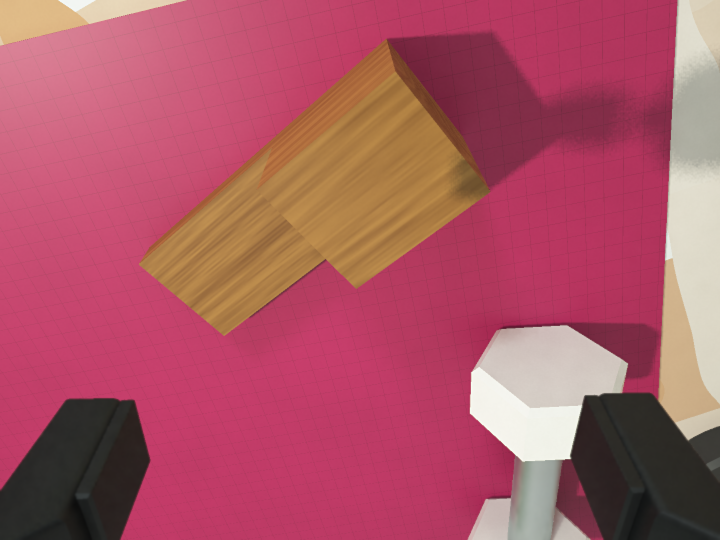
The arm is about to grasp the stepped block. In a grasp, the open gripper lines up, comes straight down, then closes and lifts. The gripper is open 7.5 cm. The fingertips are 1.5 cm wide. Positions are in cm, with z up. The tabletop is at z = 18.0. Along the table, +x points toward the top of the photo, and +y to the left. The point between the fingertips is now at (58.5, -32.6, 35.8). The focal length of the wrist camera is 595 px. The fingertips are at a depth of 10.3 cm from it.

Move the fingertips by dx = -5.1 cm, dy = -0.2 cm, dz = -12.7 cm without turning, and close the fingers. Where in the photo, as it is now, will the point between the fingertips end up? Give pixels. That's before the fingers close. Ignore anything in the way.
(362, 288)

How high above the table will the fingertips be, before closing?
5.1 cm

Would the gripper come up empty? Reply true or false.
true

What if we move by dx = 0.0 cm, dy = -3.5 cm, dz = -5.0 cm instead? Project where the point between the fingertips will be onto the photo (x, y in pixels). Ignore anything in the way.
(500, 279)

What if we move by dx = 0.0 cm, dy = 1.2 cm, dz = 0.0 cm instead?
(289, 427)

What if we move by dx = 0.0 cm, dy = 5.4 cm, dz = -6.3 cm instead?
(153, 254)

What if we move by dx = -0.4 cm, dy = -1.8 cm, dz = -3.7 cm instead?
(435, 323)

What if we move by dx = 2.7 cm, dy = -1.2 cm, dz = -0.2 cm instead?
(435, 287)

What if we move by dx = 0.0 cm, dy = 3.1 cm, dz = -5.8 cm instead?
(238, 262)
